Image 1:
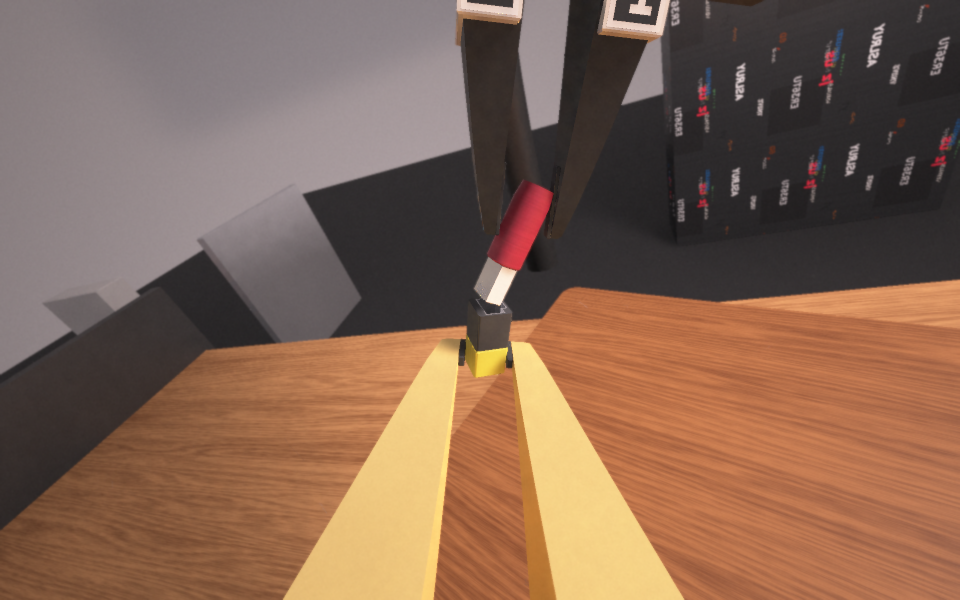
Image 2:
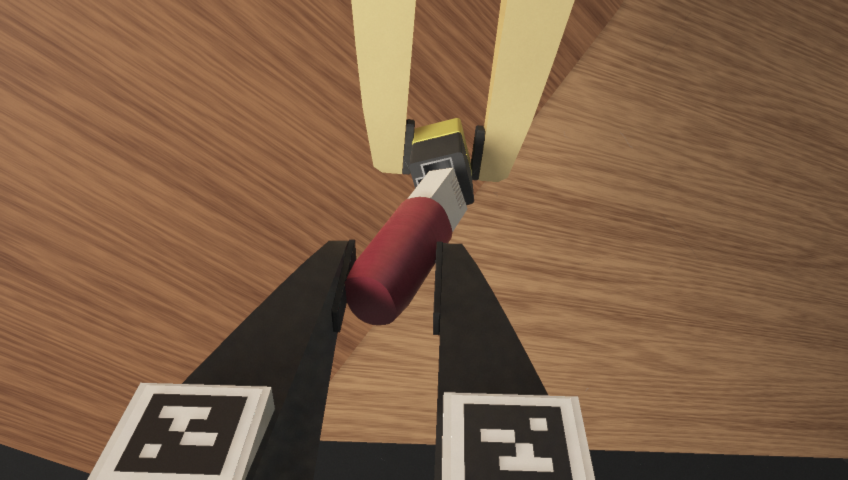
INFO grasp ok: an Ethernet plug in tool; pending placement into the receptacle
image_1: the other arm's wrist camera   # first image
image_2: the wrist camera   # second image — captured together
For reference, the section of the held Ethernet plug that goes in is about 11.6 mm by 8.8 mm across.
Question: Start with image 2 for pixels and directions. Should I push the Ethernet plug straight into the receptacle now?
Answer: No. Tilt the Ethernet plug's rear end 21° right and 9° closer to the camera, pivoting on its tip. Turn it 4° clockwise, as seen from its rear end. Move the Ethernet plug 1.7 mm left. Then slide it straight in.
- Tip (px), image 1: (486, 297)
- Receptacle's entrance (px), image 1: (489, 305)
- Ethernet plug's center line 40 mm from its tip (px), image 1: (532, 200)
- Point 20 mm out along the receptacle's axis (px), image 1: (494, 258)
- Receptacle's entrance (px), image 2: (442, 184)
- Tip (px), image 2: (448, 189)
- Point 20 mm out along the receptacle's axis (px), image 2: (441, 217)
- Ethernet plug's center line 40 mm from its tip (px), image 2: (380, 285)
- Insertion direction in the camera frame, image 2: [0.03, -0.46, 0.89]
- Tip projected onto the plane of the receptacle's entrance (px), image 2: (448, 184)
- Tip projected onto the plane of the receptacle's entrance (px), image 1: (485, 305)
